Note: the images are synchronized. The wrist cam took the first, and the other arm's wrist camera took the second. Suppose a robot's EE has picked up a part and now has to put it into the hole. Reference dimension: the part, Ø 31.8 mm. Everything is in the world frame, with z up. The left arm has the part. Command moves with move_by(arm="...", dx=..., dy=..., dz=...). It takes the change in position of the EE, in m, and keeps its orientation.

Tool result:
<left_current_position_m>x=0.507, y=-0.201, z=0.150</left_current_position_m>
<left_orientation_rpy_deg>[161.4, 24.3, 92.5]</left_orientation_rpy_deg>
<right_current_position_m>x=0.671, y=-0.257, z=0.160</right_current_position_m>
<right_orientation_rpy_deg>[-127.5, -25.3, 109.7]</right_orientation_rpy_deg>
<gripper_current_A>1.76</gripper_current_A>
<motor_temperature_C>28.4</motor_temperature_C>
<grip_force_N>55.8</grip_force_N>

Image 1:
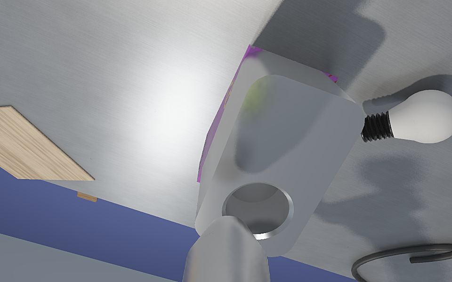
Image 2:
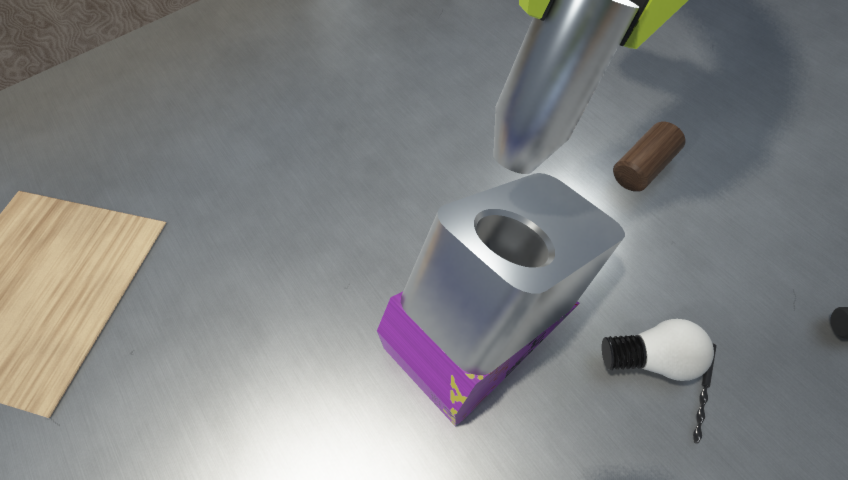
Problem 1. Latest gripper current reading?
1.76 A
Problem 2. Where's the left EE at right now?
x=0.507, y=-0.201, z=0.150
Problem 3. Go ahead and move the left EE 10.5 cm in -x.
move_by(arm="left", dx=-0.105, dy=0.000, dz=0.000)
